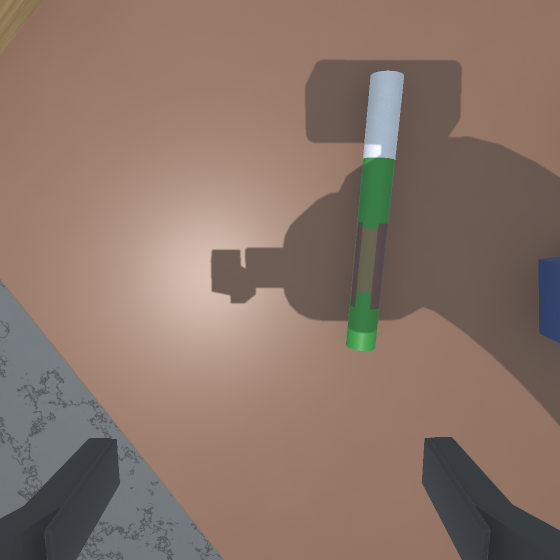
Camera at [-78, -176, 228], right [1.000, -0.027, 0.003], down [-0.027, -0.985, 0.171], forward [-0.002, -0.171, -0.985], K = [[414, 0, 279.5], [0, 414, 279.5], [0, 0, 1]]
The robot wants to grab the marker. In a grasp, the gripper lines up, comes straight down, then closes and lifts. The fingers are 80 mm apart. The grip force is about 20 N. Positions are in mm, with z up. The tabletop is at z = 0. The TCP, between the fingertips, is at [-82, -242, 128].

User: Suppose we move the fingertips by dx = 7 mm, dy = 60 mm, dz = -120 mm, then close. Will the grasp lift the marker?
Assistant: No.
